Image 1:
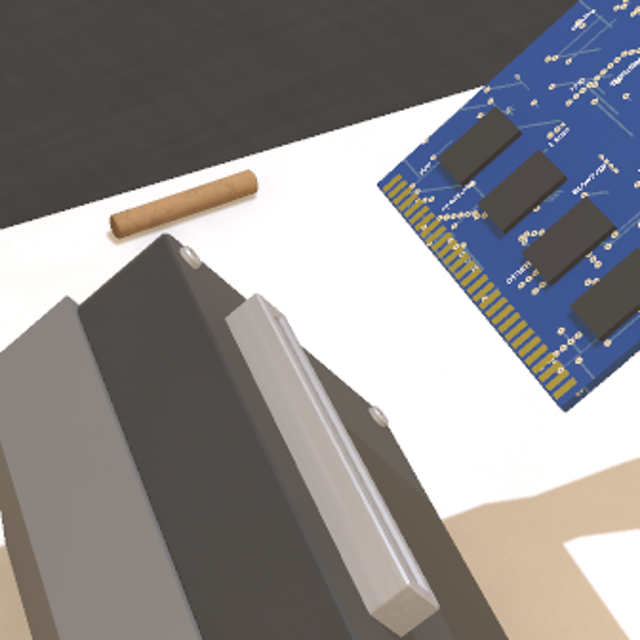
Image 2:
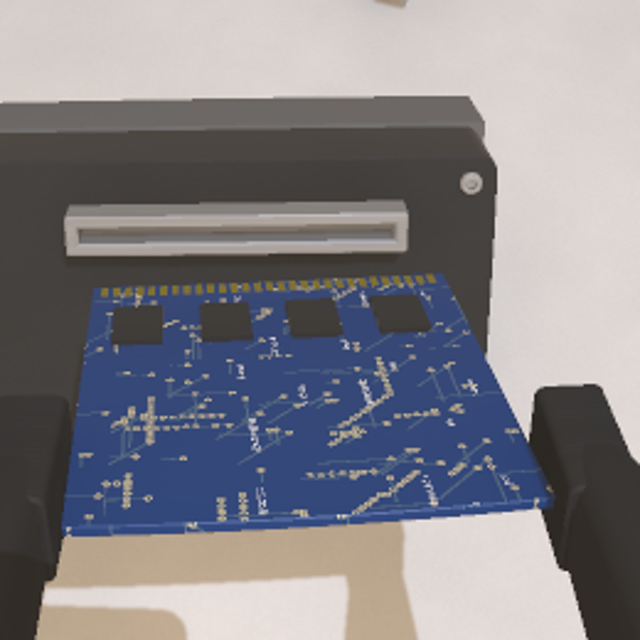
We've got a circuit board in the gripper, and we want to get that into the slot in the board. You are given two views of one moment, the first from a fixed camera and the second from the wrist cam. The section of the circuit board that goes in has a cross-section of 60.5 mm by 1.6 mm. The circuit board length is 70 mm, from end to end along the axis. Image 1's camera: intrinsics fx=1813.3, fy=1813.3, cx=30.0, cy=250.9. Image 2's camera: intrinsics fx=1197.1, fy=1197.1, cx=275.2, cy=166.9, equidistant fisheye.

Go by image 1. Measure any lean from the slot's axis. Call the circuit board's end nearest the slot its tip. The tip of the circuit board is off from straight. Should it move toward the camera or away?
away
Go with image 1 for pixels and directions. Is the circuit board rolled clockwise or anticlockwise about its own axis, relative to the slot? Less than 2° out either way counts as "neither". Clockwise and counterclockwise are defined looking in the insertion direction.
neither
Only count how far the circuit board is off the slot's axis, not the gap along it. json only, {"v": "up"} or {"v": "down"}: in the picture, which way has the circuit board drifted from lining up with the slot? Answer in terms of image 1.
{"v": "up"}
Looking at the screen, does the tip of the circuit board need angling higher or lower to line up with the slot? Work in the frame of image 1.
Higher
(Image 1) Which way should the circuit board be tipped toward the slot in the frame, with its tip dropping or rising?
rising
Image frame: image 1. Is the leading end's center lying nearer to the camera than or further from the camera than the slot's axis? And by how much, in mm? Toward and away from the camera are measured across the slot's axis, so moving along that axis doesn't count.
3 mm further
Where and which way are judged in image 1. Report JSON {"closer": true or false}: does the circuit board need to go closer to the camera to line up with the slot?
{"closer": true}
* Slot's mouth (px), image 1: (341, 435)
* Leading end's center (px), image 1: (462, 288)
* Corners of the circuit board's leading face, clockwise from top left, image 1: (378, 187), (383, 193), (561, 409), (555, 403)
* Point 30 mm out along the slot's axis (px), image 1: (498, 310)
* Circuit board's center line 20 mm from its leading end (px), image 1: (566, 197)
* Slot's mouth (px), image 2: (235, 235)
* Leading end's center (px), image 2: (269, 285)
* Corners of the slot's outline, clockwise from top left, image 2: (77, 230), (395, 225), (394, 240), (78, 244)
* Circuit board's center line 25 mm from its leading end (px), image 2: (282, 352)
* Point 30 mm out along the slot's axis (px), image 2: (232, 301)
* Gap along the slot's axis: 28 mm
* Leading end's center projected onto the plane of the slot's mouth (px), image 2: (268, 226)
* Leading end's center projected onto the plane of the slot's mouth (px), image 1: (319, 402)
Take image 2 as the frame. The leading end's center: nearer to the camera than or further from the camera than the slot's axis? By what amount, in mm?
2 mm nearer
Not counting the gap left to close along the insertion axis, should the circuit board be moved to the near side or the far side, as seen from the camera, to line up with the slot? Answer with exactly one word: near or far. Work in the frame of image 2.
far
